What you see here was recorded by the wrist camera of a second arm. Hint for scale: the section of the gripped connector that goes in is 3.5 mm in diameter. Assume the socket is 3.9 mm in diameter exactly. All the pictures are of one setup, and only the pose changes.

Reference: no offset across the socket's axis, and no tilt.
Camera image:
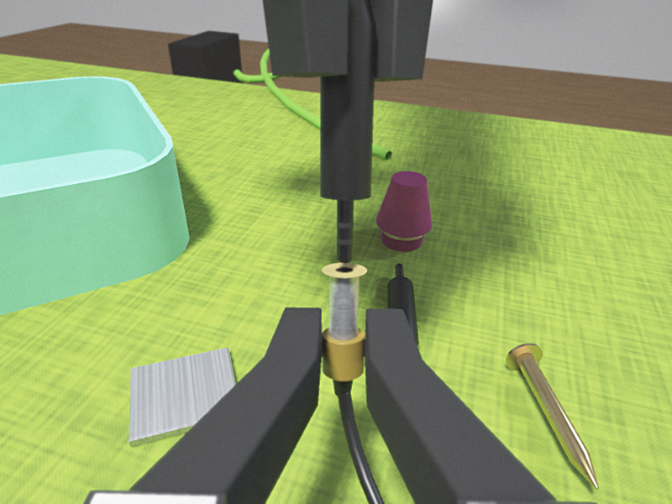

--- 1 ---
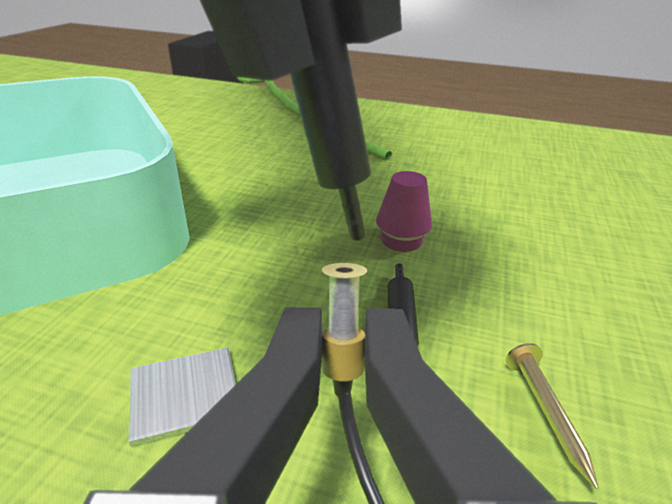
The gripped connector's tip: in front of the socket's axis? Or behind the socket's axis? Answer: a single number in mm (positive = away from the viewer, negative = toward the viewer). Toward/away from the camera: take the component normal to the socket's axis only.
-1

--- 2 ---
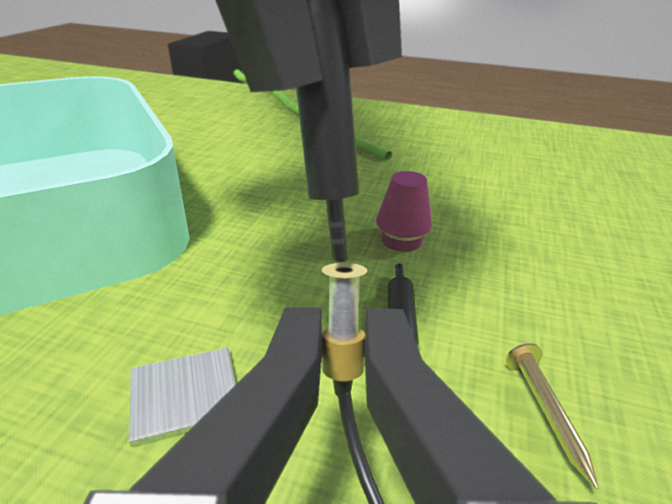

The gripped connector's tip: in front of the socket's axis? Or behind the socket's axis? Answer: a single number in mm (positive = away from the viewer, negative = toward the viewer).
-1

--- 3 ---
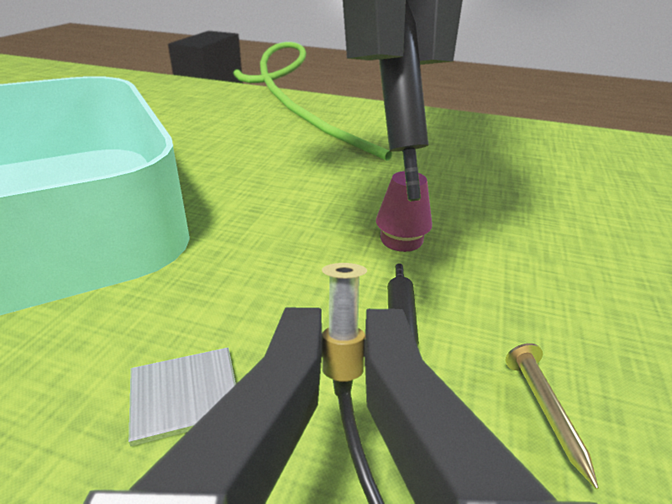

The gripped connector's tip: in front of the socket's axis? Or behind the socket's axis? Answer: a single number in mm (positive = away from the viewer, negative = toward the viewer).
31
